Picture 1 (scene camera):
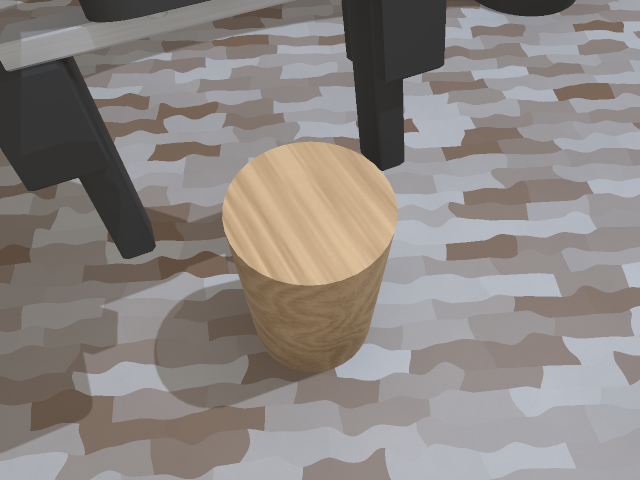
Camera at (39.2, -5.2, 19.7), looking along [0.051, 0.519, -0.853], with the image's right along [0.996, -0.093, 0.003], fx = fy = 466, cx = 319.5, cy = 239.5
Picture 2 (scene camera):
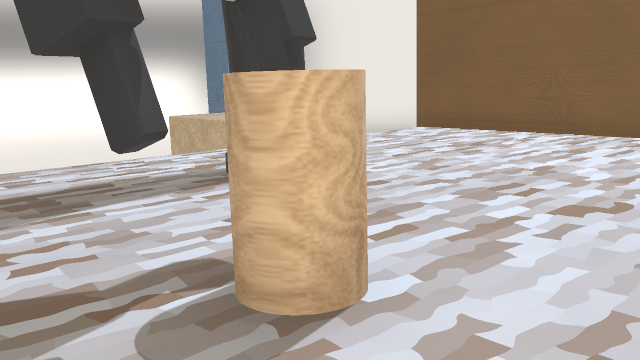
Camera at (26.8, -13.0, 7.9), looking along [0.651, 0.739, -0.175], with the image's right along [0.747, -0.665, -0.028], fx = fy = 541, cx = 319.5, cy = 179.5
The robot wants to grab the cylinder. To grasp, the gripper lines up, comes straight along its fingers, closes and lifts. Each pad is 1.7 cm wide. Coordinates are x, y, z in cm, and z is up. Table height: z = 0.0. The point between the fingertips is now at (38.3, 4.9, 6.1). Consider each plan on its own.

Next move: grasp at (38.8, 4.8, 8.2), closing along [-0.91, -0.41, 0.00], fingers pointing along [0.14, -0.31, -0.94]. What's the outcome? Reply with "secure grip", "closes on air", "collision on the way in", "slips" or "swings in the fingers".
slips

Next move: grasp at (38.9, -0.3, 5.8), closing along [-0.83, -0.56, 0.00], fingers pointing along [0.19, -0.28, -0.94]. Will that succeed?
No.

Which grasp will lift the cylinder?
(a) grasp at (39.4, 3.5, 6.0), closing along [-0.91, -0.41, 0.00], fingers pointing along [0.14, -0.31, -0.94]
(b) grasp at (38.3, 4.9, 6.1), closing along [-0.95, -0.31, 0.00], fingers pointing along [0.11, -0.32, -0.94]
(a)

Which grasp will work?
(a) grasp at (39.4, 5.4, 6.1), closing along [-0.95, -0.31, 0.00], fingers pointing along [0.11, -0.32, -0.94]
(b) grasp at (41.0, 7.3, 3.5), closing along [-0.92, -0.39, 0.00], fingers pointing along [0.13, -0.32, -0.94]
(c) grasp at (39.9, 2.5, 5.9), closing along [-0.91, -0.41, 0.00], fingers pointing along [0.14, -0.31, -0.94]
(c)

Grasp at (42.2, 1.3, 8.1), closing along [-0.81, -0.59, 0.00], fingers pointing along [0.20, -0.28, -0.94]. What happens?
It slips out as the fingers close.

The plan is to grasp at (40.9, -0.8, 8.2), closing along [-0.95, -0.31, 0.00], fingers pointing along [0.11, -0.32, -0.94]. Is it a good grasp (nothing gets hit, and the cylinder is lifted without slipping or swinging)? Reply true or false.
false
